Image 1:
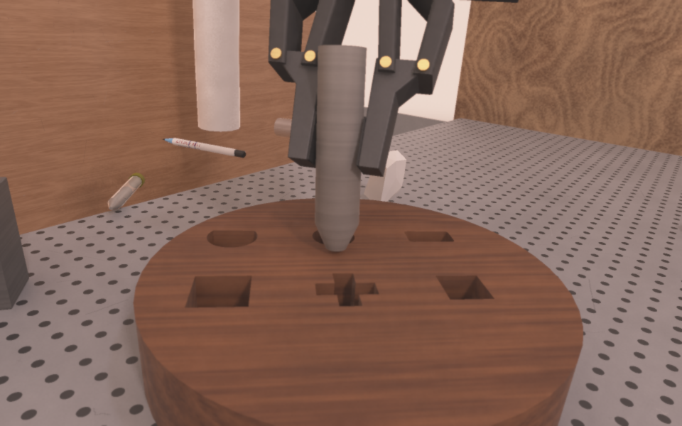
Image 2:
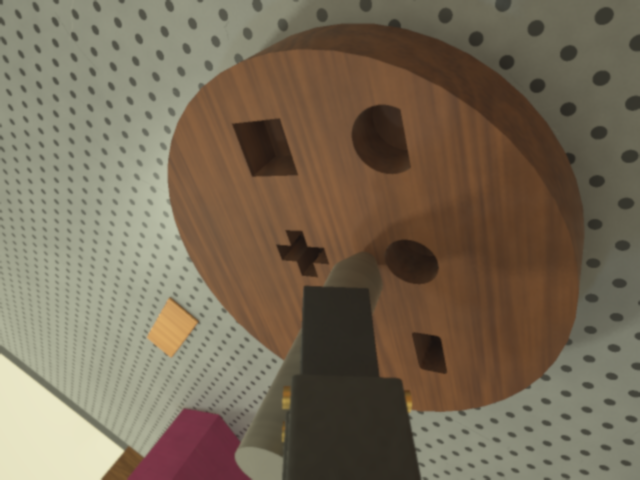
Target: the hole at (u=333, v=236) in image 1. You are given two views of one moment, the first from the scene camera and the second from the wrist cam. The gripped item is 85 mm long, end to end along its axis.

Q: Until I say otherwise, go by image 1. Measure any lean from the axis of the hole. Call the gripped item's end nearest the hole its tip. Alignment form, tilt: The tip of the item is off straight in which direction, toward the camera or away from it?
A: The tip is off straight by 7.1° toward the camera.

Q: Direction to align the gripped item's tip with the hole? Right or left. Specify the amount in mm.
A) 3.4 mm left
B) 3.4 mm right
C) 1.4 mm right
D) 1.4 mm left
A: D

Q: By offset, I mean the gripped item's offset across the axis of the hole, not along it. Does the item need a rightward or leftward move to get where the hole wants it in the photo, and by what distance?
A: Leftward, 1.4 mm

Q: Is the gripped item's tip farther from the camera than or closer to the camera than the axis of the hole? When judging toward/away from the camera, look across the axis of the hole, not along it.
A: Closer

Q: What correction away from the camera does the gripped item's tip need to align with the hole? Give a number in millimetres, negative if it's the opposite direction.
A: 17.4

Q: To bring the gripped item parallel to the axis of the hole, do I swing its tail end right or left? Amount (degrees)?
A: Right, 1.4°

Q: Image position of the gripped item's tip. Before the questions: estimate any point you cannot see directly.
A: [335, 247]

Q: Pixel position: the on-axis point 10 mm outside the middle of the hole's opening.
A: [334, 217]

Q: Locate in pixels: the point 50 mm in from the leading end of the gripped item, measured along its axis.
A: [339, 135]

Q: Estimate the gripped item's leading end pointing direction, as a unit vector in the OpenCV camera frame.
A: [-0.03, 0.97, 0.26]

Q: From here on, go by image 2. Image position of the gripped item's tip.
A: [365, 261]

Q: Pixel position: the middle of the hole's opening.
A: [410, 262]

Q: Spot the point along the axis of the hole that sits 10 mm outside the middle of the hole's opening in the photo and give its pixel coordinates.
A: [402, 279]

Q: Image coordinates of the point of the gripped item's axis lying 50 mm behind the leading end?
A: [320, 361]

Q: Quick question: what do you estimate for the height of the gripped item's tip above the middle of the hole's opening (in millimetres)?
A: 2.5 mm

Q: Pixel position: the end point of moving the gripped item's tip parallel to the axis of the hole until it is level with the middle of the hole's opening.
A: [367, 257]

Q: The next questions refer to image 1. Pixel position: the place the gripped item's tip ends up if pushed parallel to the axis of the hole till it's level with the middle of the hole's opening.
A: [335, 252]

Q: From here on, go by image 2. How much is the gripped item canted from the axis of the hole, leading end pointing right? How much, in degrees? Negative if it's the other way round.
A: -5.8

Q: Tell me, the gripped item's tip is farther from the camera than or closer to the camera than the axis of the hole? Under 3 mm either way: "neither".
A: Farther

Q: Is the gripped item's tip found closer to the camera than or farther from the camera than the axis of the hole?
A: Farther
